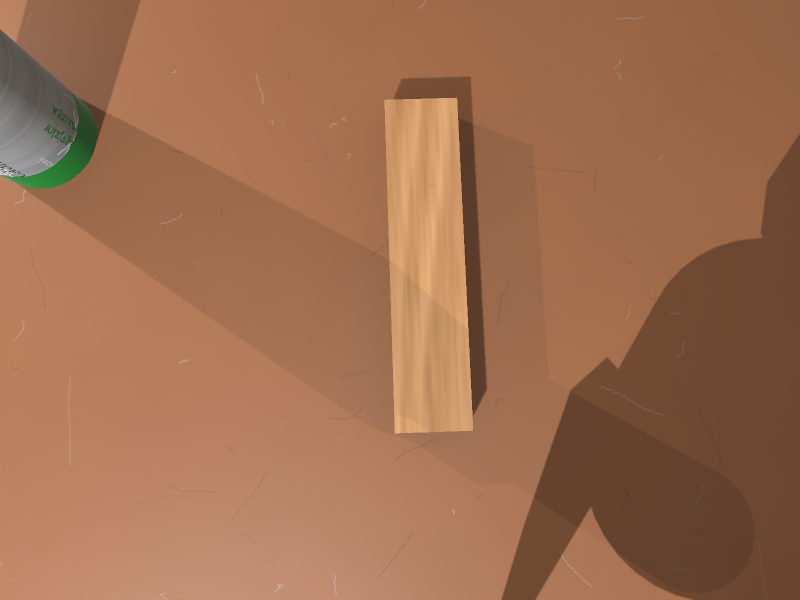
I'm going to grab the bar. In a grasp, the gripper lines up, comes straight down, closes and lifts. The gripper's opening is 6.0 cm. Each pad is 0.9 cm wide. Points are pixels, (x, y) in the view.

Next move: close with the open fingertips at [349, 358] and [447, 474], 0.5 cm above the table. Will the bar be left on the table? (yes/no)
yes
